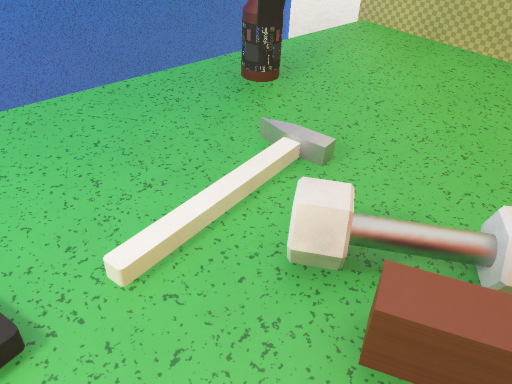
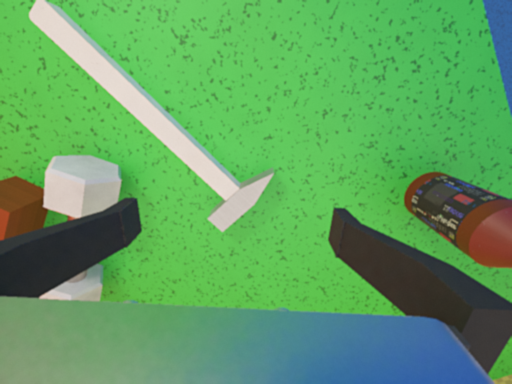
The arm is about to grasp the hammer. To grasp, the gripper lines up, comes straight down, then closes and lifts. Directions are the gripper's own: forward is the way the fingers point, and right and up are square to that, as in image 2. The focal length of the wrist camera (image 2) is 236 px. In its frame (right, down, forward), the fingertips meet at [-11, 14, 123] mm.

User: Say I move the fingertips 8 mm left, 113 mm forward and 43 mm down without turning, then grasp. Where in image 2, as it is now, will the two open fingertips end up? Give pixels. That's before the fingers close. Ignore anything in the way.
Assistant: [189, 202] and [285, 206]

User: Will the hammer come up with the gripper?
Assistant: No.

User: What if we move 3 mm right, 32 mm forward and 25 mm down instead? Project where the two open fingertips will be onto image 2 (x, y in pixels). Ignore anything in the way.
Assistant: [171, 226] and [315, 233]

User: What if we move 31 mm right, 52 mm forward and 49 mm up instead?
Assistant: [216, 113] and [368, 120]

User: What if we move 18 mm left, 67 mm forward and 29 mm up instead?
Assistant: [153, 137] and [287, 143]

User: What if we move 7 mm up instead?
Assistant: [138, 202] and [332, 212]
